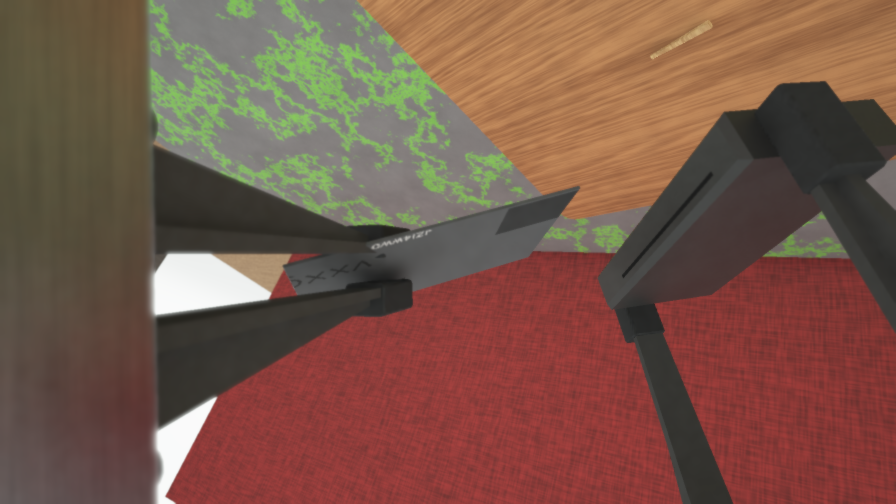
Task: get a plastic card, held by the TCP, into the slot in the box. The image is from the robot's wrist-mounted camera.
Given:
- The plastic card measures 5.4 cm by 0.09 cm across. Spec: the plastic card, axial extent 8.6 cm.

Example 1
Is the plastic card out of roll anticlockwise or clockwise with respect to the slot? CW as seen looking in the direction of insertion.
Clockwise
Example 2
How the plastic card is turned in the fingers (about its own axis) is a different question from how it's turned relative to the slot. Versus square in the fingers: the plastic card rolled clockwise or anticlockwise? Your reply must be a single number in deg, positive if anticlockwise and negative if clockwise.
+22
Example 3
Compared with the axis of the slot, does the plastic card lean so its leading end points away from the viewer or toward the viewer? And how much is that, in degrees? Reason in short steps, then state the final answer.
If it were straight, the plastic card would be seen about 69° from end-on
It's seen about 64° from end-on
Its tail end leans 69 - 64 = 5° toward the viewer, so its leading end points away from the viewer
Final answer: Away, 5 degrees
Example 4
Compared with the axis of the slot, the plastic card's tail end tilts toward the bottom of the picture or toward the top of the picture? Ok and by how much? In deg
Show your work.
Leading end at [550, 226]
50 mm back along its center line: [412, 265]
If it were straight, that would be at [406, 243]
The difference has a component of 22.8 px toward the bottom of the picture
At about 3.08 px/mm, that's 22.8 / 3.08 = 7.4 mm
Its tail end leans asin(7.4 / 50) = 9° that way, so its leading end points toward the top of the picture
Final answer: Down, 9 degrees
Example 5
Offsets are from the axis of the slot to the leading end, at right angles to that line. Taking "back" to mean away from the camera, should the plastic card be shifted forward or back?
forward
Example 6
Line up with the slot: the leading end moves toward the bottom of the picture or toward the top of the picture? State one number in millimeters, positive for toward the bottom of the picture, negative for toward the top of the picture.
+6.4
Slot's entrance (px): [659, 233]
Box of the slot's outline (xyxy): [623, 173, 710, 277]
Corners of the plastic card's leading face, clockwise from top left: [577, 187], [579, 190], [529, 255], [528, 253]
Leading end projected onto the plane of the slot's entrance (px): [602, 220]
